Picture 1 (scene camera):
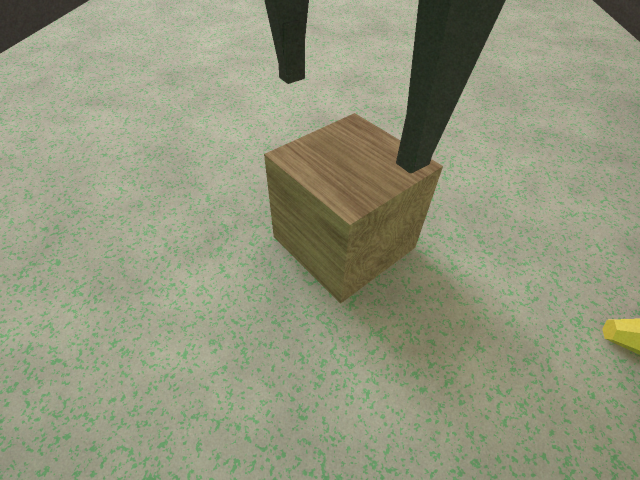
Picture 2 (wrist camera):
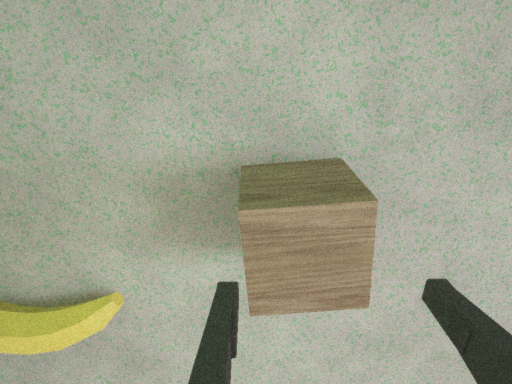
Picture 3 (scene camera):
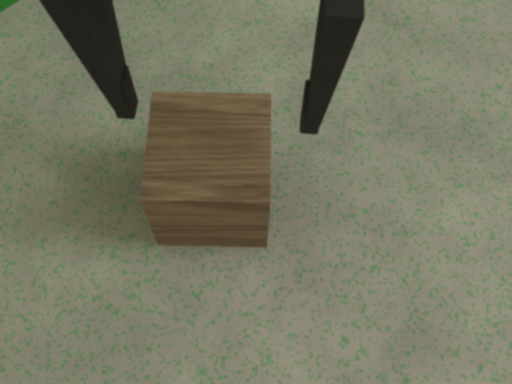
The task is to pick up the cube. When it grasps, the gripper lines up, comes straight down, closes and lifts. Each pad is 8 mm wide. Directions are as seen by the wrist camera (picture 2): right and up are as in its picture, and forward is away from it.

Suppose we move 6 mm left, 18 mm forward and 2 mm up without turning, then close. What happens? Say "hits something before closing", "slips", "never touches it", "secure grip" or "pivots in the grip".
never touches it

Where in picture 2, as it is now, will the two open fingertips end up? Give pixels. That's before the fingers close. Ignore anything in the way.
(227, 275) and (389, 272)

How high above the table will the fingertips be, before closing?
63 mm

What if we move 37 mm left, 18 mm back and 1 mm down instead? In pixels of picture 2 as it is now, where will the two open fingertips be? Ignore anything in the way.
(127, 310) and (343, 307)

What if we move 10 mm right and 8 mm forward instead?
(262, 285) and (436, 283)

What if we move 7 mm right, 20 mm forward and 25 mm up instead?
(257, 223) and (415, 221)

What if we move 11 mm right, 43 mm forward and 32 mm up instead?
(263, 205) and (400, 204)
